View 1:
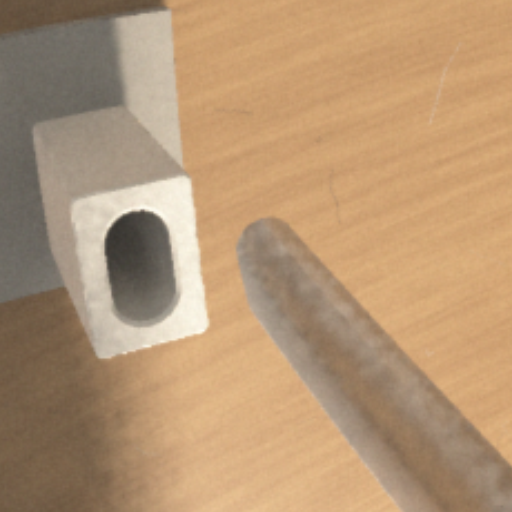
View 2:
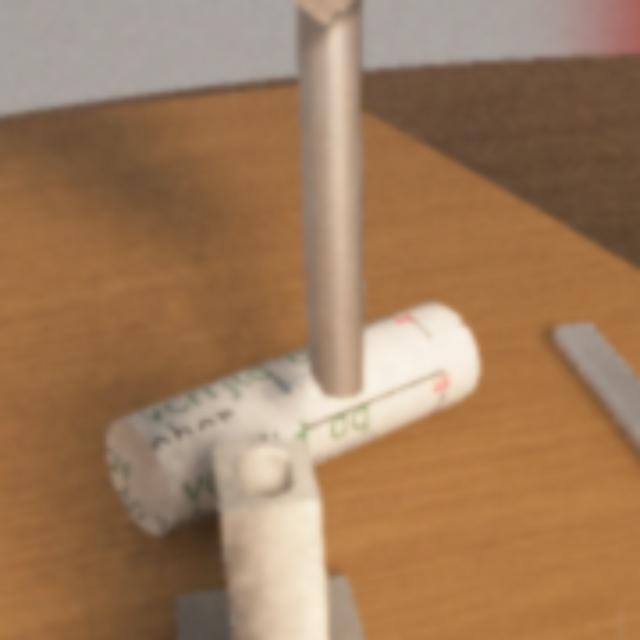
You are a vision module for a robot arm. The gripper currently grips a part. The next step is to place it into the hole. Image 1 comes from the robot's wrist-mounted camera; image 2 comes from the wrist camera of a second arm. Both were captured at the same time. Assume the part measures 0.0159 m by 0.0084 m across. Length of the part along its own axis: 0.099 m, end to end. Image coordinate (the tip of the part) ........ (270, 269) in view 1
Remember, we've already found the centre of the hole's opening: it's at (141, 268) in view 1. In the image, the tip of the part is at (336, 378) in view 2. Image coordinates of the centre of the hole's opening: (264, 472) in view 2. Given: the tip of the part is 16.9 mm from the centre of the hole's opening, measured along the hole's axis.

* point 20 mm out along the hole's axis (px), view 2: (257, 376)
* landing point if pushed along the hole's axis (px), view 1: (233, 229)

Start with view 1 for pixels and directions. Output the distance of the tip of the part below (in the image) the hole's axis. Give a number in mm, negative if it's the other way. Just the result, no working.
-1.5

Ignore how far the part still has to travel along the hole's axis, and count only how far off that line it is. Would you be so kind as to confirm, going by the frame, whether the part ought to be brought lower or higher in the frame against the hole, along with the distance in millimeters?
Lower, 1.5 mm
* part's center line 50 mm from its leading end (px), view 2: (329, 120)
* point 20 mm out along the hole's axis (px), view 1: (176, 322)

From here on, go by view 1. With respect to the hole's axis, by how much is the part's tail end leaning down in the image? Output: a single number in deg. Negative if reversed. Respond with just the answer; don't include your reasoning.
4

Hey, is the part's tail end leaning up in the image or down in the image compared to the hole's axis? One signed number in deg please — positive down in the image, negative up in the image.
4
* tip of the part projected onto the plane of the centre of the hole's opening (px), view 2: (339, 457)
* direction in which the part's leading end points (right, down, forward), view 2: [-0.01, 0.80, 0.60]

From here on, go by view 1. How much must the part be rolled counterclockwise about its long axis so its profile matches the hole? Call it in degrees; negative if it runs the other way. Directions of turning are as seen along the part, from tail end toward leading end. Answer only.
-8
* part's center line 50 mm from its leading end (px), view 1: (444, 480)

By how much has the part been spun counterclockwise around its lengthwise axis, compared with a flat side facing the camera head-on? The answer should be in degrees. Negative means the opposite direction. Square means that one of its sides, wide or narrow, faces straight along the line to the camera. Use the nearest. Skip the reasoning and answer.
-23

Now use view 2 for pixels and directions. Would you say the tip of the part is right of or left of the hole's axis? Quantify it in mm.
right, 14.5 mm

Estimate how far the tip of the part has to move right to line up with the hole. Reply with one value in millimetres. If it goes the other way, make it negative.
-14.5
